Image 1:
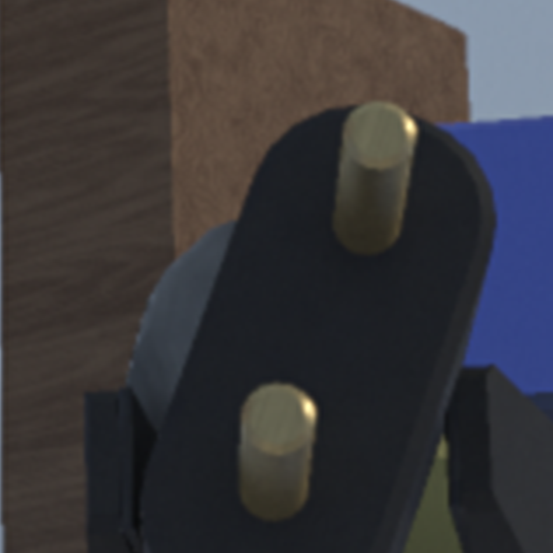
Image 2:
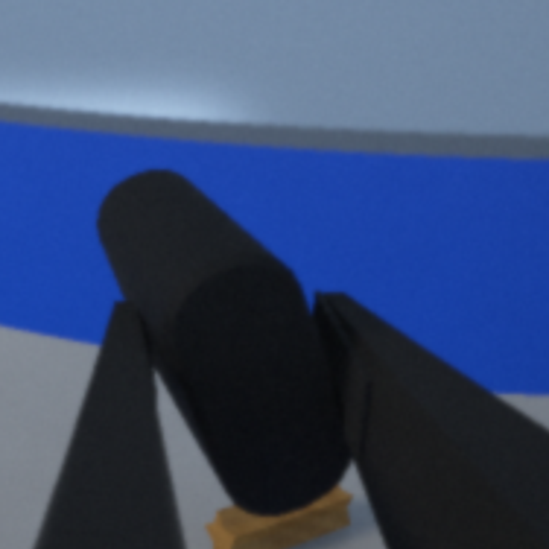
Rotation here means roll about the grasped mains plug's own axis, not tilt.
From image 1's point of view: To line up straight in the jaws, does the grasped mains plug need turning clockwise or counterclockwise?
counterclockwise
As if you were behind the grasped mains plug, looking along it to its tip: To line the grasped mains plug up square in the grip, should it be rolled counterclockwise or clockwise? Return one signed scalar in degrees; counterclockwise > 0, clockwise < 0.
-21.1
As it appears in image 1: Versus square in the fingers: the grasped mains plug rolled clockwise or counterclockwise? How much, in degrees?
21.1 degrees clockwise
